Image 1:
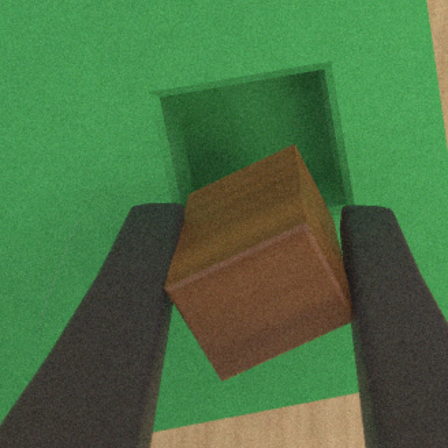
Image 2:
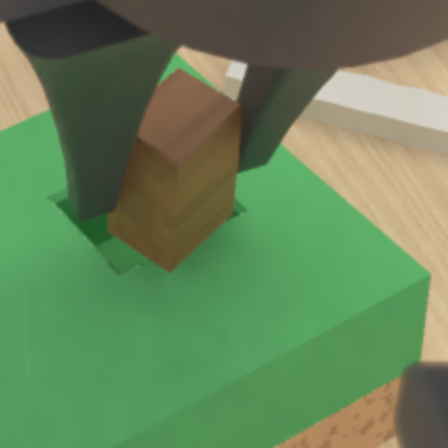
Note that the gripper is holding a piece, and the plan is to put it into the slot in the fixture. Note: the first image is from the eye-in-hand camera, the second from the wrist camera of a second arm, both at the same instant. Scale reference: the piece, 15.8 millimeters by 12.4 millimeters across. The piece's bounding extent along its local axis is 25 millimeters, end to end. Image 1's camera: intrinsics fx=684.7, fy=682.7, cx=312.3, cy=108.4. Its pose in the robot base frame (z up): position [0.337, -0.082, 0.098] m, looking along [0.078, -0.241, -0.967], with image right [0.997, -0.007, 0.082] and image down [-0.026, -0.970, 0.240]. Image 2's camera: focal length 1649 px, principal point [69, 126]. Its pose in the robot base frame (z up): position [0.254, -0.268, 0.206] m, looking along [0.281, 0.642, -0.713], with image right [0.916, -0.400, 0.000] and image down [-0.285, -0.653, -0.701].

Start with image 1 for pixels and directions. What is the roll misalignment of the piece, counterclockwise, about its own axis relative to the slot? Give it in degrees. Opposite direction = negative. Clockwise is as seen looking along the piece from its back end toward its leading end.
+16

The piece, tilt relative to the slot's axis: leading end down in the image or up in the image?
Up

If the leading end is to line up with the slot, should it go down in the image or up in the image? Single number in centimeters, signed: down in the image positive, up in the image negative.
-0.71

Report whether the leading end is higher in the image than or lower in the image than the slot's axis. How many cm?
0.71 cm lower

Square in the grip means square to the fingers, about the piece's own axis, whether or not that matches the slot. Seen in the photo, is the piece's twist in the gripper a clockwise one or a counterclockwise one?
It's a counterclockwise twist.

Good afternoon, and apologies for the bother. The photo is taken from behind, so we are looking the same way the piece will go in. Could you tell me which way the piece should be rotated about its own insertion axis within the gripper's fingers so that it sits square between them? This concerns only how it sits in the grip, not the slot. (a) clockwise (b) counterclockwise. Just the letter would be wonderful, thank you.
a
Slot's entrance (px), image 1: [254, 153]
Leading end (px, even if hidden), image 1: [262, 205]
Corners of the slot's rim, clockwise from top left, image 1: [158, 98], [325, 69], [347, 206], [186, 235]
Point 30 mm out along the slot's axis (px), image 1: [248, 217]
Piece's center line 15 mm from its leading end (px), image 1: [262, 257]
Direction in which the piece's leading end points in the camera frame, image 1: [-0.07, -0.27, 0.96]
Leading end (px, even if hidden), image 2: [170, 224]
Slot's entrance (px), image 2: [146, 204]
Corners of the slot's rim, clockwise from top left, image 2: [54, 198], [169, 144], [239, 209], [120, 268]
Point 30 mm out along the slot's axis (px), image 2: [141, 57]
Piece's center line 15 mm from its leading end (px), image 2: [175, 161]
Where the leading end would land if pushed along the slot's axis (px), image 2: [170, 230]
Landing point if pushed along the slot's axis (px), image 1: [262, 203]

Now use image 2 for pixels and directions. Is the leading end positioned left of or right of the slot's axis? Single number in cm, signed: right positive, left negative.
+0.38

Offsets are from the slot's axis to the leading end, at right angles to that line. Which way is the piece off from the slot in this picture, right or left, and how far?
Right, 3.8 mm
